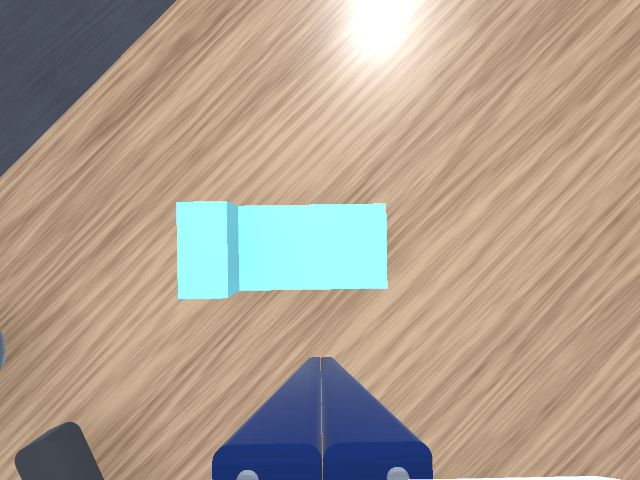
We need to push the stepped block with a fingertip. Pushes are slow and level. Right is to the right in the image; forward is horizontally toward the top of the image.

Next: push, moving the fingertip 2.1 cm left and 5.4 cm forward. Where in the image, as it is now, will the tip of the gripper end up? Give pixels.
(282, 262)

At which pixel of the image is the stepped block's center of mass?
(276, 247)

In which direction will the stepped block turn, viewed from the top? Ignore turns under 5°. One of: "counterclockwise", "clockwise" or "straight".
straight

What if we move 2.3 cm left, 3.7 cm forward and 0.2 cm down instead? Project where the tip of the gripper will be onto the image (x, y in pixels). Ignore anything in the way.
(279, 294)
